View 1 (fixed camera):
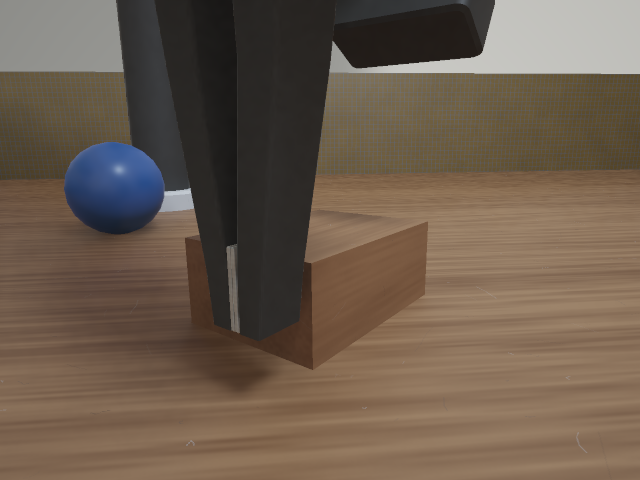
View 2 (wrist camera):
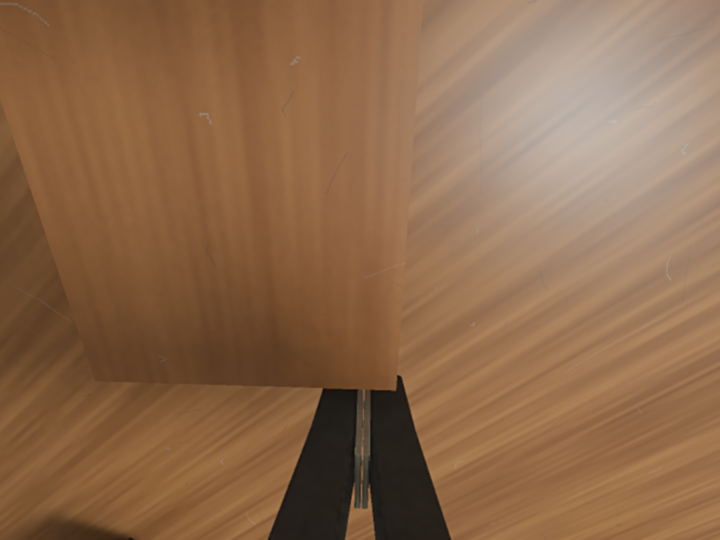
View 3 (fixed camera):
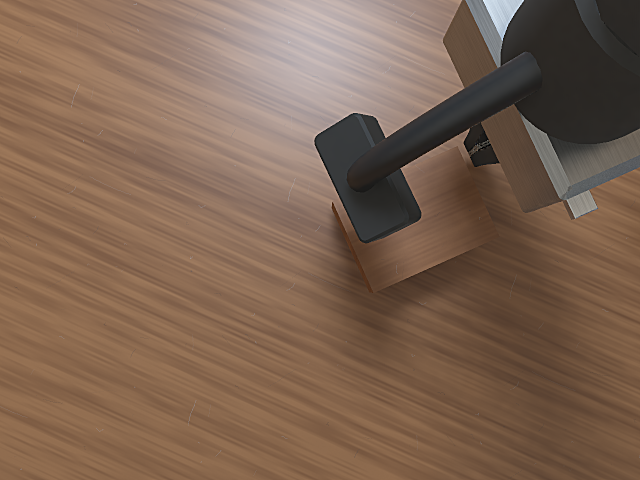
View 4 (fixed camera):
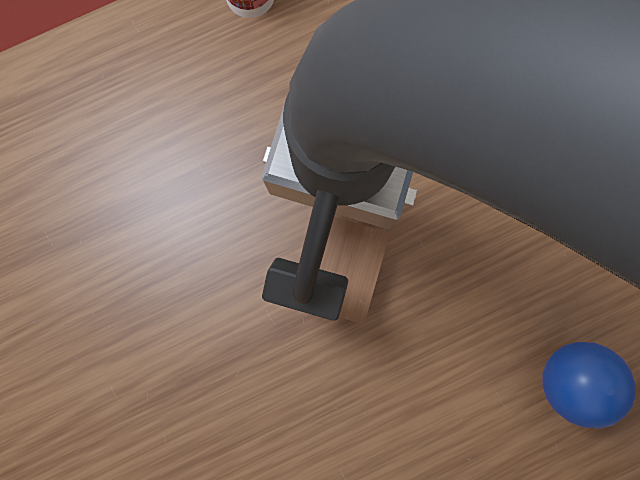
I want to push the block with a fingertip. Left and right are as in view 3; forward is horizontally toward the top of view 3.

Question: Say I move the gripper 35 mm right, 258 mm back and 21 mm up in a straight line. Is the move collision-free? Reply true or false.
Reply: false
